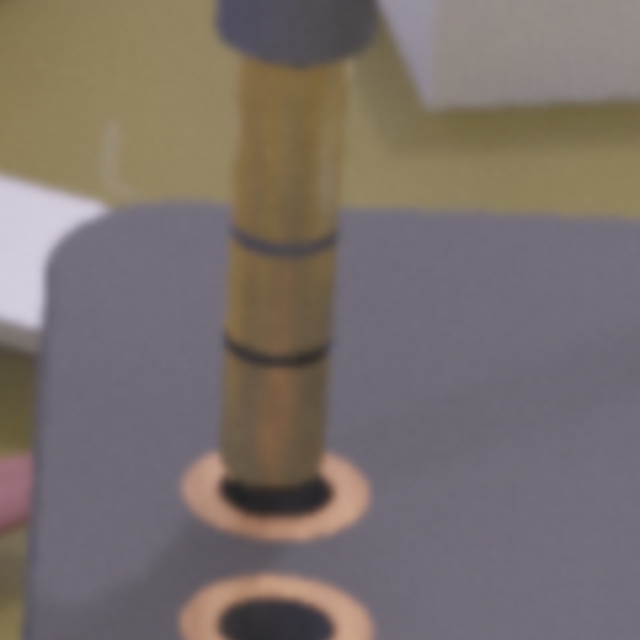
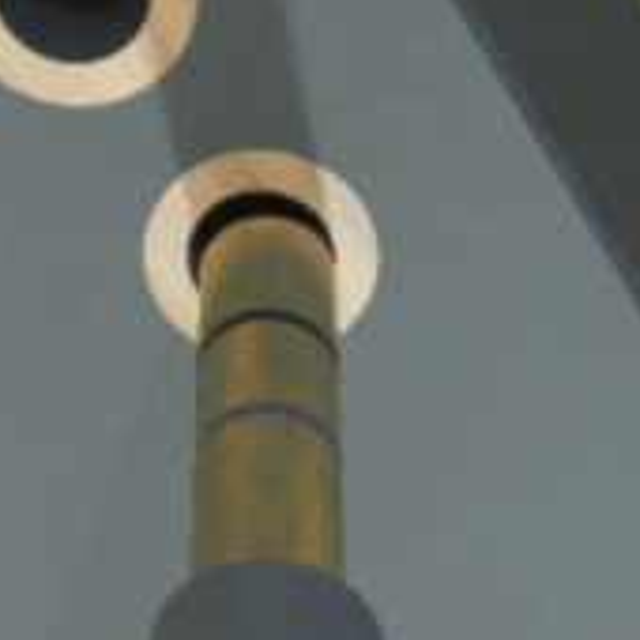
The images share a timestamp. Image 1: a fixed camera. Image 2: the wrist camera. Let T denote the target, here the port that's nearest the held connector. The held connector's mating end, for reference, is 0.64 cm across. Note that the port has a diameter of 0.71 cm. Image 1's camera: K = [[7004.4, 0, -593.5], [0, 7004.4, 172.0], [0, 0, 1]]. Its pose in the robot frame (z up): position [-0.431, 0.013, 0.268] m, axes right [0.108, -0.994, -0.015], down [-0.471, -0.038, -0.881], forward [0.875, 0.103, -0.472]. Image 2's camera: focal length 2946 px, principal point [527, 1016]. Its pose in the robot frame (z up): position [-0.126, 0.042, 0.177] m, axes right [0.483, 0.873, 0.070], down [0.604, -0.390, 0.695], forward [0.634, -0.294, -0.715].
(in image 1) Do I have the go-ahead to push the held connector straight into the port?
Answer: Yes. It's lined up and straight, so push it straight in.
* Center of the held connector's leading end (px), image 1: [270, 472]
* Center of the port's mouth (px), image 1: [275, 491]
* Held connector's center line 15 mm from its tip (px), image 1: [282, 254]
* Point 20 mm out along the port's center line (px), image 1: [290, 198]
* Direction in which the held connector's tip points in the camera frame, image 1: [0.01, 0.88, 0.48]
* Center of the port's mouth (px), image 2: [261, 257]
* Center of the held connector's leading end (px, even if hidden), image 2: [268, 268]
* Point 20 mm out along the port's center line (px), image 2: [263, 498]
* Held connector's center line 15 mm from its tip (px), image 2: [267, 445]
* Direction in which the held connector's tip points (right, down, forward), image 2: [-0.06, -0.69, 0.72]
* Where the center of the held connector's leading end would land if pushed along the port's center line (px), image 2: [268, 253]
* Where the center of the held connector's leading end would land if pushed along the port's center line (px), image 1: [269, 491]
